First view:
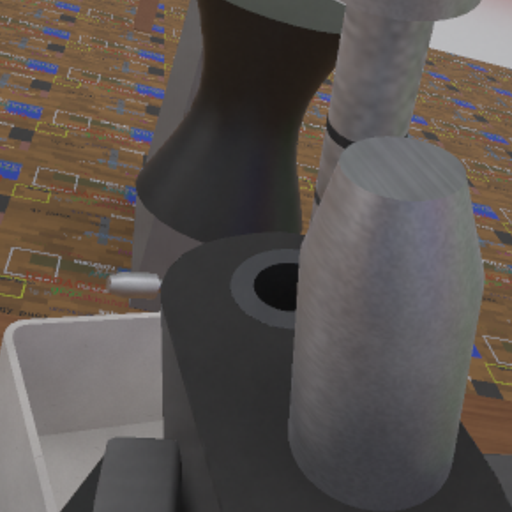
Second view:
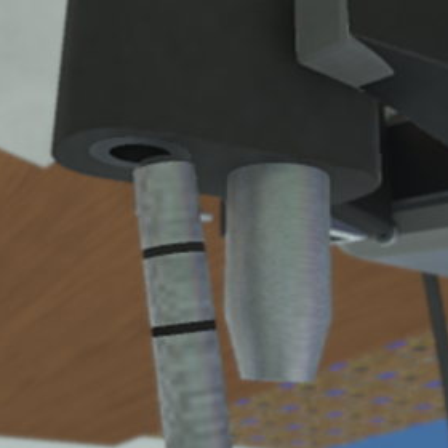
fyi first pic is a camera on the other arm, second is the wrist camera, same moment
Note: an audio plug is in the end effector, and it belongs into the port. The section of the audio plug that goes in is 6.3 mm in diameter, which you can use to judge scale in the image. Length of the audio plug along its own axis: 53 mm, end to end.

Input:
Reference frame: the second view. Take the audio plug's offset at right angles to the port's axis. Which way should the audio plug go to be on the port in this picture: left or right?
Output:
left
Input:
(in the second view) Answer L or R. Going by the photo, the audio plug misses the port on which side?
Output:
R
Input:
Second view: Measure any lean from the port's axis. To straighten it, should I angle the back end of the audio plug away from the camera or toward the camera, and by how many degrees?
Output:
Toward the camera, 4 degrees
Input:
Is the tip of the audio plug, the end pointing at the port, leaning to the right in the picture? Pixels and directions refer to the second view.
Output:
No
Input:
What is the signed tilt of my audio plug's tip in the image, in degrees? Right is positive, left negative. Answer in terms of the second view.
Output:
-10°
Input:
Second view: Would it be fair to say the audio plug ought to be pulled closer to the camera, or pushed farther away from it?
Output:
pushed
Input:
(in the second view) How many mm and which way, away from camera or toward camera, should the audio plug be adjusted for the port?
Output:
3.3 mm away from the camera.
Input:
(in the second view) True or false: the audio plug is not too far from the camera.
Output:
True
